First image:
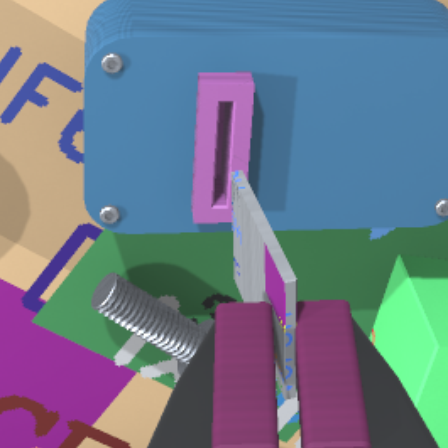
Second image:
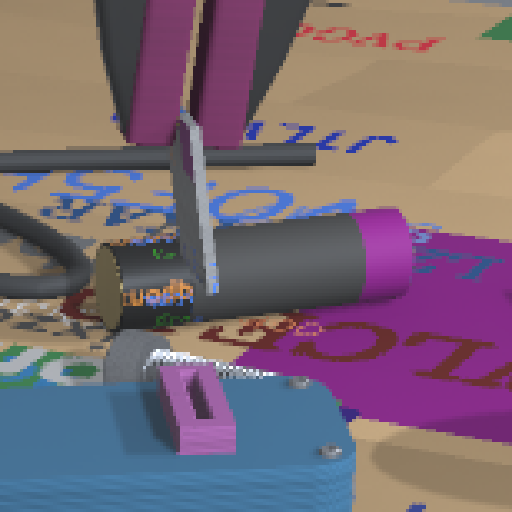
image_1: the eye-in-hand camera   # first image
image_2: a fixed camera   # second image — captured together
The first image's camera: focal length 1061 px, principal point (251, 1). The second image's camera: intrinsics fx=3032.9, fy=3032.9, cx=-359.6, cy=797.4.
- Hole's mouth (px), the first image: (223, 156)
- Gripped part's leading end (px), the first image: (238, 225)
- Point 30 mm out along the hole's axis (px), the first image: (241, 243)
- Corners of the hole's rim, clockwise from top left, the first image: (220, 102), (233, 102), (226, 206), (213, 206)
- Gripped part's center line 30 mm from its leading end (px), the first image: (287, 333)
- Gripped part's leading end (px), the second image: (199, 273)
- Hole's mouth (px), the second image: (196, 394)
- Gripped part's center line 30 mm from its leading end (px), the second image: (181, 120)
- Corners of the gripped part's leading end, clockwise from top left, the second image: (180, 255), (191, 253), (219, 292), (208, 294)
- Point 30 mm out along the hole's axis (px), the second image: (200, 245)
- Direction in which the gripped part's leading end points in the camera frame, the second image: [0.20, 0.86, 0.47]
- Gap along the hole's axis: 24 mm
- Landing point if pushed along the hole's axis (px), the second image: (196, 394)
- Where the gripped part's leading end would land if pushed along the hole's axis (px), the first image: (223, 156)
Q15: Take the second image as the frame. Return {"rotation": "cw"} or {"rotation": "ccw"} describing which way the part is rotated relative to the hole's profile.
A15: {"rotation": "ccw"}
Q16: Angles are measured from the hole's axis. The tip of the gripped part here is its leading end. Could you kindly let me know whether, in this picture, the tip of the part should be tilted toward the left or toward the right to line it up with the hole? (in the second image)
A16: The tip should be tilted toward the left.
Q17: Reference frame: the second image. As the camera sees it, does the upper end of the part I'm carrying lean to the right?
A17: No
